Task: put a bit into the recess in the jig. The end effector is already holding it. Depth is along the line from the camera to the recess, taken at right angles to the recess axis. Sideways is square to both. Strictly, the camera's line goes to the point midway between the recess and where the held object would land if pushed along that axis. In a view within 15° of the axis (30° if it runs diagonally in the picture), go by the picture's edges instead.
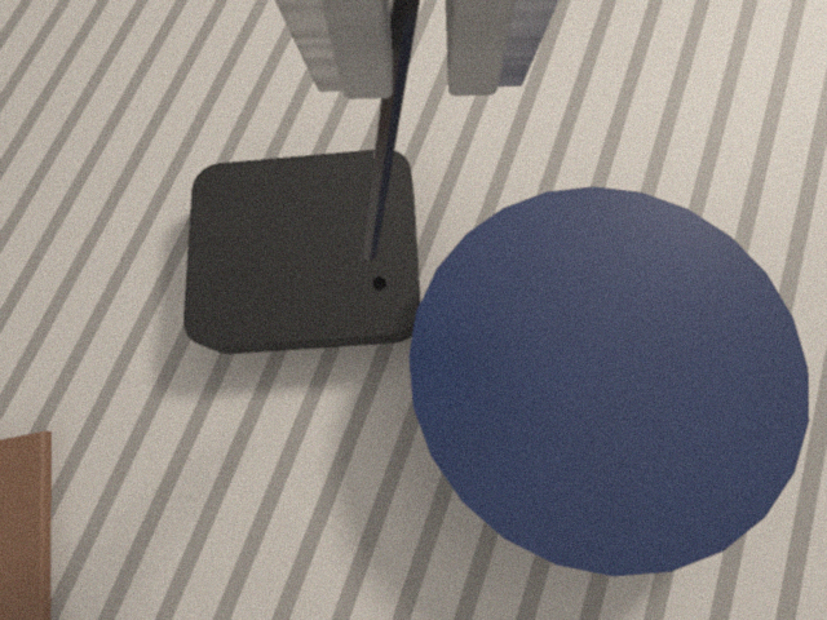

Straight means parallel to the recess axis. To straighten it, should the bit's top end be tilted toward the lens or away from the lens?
Toward the lens, 5 degrees.
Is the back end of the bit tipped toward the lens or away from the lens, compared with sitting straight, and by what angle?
Away from the lens, 5°
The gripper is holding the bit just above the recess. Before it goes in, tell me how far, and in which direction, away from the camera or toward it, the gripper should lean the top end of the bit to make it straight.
5 degrees, toward the camera
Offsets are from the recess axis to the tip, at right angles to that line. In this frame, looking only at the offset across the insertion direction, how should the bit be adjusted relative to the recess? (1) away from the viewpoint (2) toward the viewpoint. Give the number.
1
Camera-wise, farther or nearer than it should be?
Nearer
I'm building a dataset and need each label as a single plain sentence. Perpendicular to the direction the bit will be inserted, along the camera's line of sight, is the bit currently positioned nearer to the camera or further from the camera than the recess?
It is positioned nearer to the camera.
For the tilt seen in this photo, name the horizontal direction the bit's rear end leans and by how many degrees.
Right, 16°
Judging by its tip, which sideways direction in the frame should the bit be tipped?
Right
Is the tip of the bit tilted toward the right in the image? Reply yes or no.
no
